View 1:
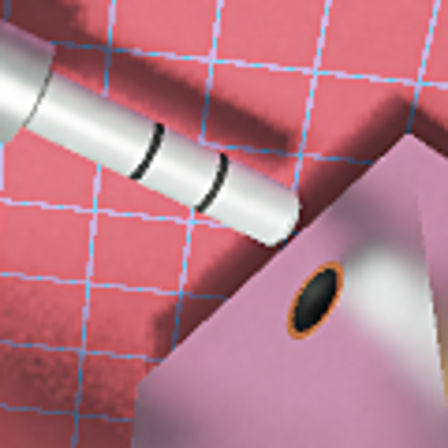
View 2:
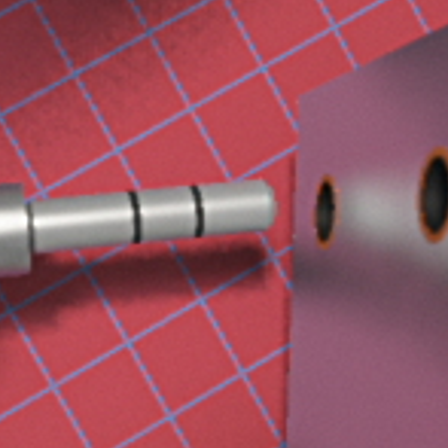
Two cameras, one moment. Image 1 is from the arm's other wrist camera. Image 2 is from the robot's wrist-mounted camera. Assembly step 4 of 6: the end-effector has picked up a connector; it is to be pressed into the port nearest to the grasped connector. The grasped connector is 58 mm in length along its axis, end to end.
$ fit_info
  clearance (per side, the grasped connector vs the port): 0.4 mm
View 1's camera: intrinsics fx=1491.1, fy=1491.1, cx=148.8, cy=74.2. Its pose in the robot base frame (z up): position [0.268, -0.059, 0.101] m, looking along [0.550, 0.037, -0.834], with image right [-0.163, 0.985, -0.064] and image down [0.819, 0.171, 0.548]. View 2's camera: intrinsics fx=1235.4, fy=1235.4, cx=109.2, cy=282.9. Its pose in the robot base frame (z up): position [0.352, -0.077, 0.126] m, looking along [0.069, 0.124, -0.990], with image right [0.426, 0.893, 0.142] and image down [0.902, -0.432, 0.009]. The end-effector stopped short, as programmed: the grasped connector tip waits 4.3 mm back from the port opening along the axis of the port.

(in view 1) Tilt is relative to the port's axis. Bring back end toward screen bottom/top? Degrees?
Toward screen top, 7°

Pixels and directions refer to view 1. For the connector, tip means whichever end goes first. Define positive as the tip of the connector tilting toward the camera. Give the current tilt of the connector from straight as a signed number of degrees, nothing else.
4

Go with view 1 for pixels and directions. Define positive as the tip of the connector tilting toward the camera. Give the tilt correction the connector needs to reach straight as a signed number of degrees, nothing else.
-4

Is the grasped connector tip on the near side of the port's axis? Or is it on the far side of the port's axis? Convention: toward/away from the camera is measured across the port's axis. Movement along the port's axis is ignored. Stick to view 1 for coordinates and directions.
Far side

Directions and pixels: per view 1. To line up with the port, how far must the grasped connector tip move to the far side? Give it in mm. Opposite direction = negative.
-6
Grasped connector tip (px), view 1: [288, 220]
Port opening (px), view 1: [315, 300]
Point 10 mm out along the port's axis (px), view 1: [236, 250]
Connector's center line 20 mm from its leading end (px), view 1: [117, 137]
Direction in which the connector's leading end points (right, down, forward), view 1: [0.87, 0.44, 0.22]
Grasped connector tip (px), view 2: [270, 204]
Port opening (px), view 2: [324, 212]
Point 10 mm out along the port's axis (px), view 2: [240, 208]
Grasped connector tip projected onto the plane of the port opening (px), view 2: [304, 205]
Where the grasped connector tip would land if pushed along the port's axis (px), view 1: [320, 241]
